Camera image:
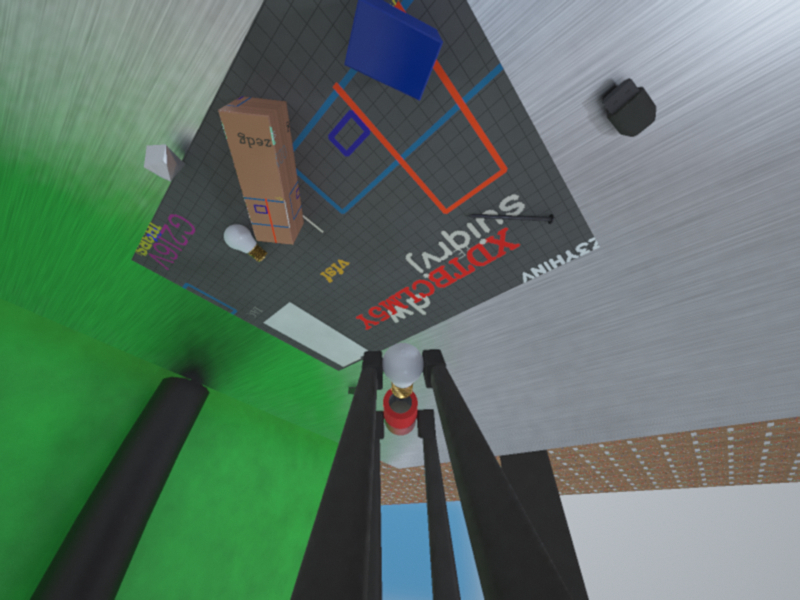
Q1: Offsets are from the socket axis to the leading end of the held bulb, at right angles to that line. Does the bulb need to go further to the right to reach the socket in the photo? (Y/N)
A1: N
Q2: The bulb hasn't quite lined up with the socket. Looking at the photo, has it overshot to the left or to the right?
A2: It has overshot to the right.
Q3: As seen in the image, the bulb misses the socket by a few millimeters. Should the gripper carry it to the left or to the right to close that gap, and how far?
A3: To the left, 1 mm
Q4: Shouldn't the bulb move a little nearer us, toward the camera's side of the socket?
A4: Yes
